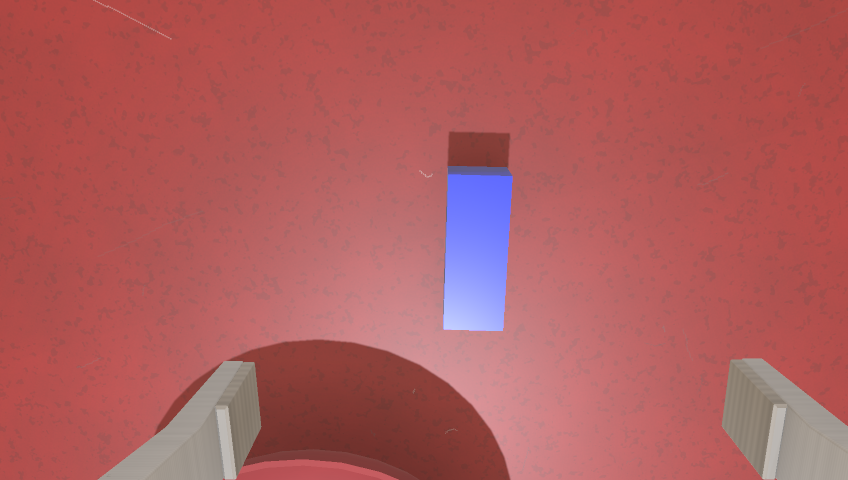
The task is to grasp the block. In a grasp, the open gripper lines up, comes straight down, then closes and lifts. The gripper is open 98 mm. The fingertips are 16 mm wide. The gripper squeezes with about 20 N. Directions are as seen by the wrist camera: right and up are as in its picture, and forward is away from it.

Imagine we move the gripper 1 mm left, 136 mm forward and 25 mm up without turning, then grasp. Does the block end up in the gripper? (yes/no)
yes
